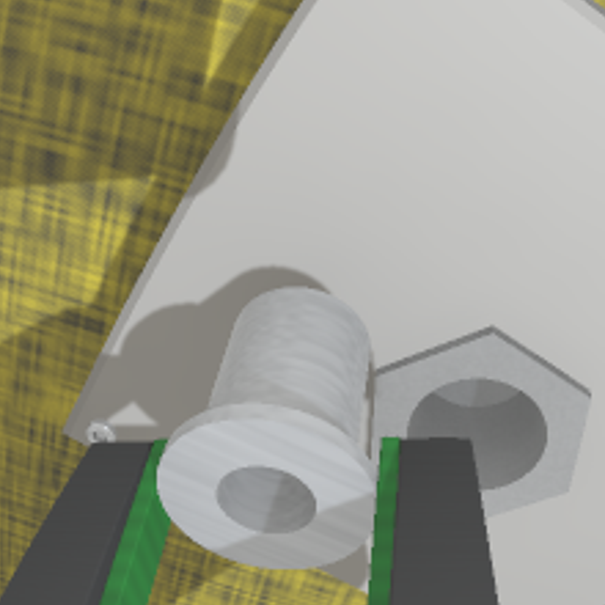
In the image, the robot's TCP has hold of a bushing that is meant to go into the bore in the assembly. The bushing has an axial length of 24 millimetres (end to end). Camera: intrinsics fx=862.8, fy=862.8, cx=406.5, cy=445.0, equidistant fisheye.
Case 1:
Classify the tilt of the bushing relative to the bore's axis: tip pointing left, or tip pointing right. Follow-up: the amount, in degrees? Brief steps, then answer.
Tip at [301, 344]
20 mm back along its center line: [272, 471]
If it were straight, that would be at [268, 452]
The difference has a component of 4.4 px right
At about 10.23 px/mm, that's 4.4 / 10.23 = 0.4 mm
Its back end leans asin(0.4 / 20) = 1° that way, so its tip points left
Answer: Left, 1°

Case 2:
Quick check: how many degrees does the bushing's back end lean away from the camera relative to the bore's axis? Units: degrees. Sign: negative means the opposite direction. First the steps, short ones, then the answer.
Tip at [301, 344]
20 mm back along its center line: [272, 471]
If it were straight, that would be at [268, 452]
The difference has a component of 19.3 px farther from the camera
At about 7.95 px/mm, that's 19.3 / 7.95 = 2.4 mm
Its back end leans asin(2.4 / 20) = 7° that way, so its tip points closer to the camera
Answer: 7

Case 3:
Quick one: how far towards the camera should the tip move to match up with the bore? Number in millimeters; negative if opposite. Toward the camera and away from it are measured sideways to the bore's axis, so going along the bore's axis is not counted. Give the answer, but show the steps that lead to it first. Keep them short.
Tip at [301, 344], bore at [477, 437]
Gap along the axis ≈ 6.8 mm
Pushed straight in, it lands at [310, 315]
Its miss has a component of 100.5 px closer to the camera
Scale that way ≈ 6.64 px/mm
Offset = 100.5 / 6.64 = 15.1 mm
Answer: -15.1

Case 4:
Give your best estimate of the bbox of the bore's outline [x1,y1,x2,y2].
[406, 378, 547, 490]

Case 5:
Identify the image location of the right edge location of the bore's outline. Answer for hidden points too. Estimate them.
[545, 446]

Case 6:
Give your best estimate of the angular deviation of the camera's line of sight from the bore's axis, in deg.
37°

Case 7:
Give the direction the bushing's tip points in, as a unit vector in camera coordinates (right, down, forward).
[0.05, -0.71, 0.71]

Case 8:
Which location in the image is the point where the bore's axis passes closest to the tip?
[477, 470]
